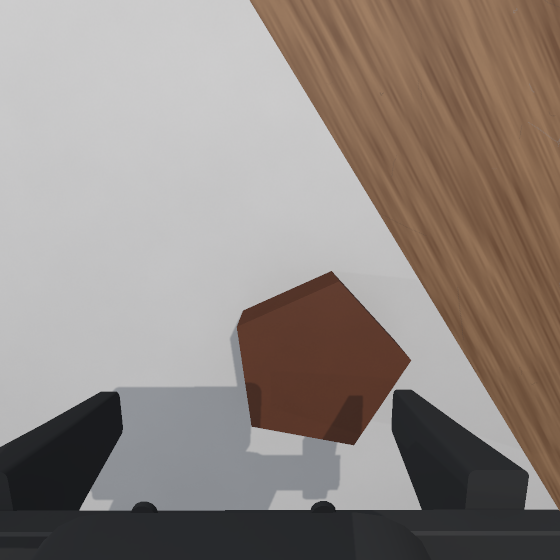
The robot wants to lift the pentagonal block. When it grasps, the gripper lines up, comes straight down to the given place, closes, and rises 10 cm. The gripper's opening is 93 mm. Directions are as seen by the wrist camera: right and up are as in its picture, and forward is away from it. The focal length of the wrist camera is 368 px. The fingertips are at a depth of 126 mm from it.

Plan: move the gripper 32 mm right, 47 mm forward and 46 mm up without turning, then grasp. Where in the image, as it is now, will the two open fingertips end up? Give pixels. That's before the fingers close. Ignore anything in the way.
[232, 277] and [430, 275]

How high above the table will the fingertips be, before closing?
5 mm

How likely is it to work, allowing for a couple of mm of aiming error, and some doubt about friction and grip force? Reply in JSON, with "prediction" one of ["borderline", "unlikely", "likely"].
{"prediction": "unlikely"}
